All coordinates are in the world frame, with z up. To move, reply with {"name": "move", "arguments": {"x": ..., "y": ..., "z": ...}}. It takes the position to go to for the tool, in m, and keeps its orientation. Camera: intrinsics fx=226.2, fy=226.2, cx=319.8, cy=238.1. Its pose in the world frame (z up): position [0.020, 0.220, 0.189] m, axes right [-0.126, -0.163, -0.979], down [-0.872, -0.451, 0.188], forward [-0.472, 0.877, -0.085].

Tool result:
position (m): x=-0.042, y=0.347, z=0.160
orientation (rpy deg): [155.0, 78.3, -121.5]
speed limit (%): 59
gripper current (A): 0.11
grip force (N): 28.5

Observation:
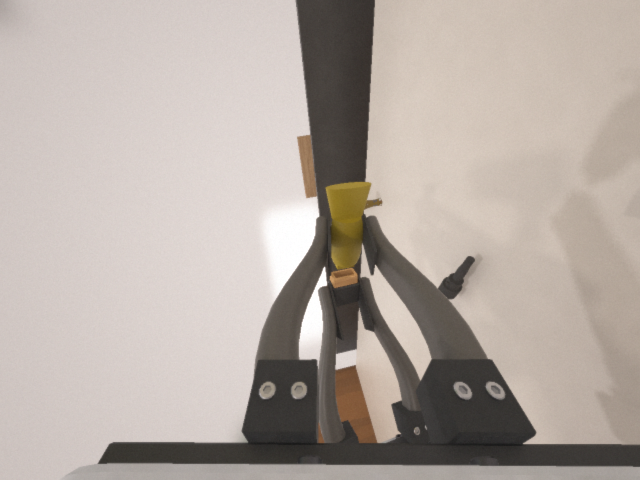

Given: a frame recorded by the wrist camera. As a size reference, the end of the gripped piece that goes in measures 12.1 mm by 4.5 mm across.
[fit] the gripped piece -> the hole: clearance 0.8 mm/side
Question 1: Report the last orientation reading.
[155.0, 78.3, -121.5]

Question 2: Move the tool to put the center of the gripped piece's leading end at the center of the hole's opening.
{"name": "move", "arguments": {"x": -0.050, "y": 0.349, "z": 0.161}}

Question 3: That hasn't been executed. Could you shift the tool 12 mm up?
{"name": "move", "arguments": {"x": -0.042, "y": 0.347, "z": 0.172}}
